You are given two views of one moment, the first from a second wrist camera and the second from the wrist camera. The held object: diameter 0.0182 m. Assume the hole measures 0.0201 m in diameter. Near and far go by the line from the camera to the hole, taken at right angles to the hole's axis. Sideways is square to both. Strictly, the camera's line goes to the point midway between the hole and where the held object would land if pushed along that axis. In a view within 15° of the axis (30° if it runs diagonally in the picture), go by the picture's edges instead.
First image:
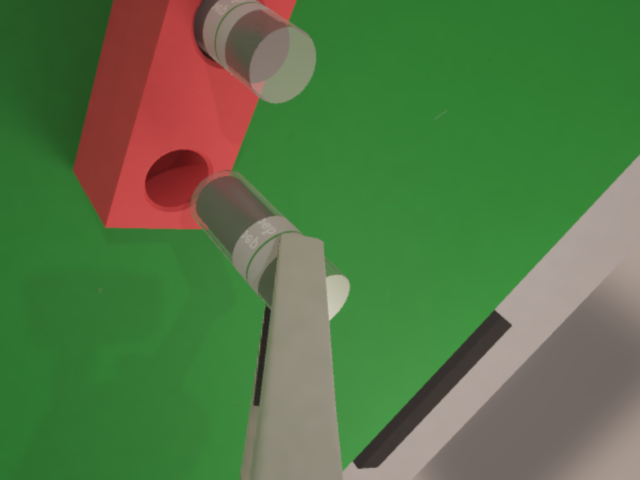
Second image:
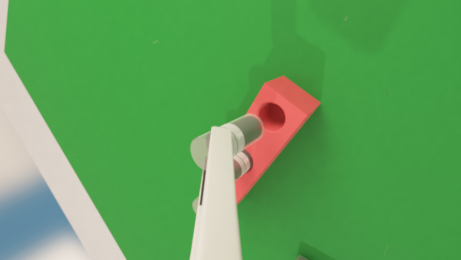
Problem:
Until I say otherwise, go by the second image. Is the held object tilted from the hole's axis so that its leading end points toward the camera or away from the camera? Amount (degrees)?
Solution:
Toward, 1 degree
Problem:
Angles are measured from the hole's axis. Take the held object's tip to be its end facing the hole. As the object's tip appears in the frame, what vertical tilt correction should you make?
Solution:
Tip tilted up
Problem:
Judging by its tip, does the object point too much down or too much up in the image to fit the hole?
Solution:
down
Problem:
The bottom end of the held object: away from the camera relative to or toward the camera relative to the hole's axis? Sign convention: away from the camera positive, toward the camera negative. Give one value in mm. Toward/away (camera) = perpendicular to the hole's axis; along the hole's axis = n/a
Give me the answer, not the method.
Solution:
+5.6
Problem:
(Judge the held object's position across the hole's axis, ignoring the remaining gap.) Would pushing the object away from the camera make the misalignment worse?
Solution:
Yes
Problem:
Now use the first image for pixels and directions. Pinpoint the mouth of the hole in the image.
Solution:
(179, 181)
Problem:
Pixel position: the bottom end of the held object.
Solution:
(217, 196)
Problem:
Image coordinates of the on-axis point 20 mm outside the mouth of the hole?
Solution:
(208, 218)
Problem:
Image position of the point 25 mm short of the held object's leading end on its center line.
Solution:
(265, 248)
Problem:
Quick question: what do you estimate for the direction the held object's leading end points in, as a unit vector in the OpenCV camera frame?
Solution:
[-0.60, -0.57, 0.56]
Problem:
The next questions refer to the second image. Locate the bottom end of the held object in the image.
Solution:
(252, 126)
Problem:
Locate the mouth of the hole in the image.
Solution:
(270, 117)
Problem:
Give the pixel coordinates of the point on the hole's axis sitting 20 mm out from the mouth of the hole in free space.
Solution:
(257, 126)
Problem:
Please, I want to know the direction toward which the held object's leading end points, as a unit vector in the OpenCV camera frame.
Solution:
[0.59, -0.30, 0.75]
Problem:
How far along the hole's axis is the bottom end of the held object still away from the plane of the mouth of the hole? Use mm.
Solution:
16.0 mm
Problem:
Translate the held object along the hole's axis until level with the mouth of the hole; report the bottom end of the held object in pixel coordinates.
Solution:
(263, 119)
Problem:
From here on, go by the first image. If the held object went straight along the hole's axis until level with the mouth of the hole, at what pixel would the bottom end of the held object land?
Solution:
(193, 168)
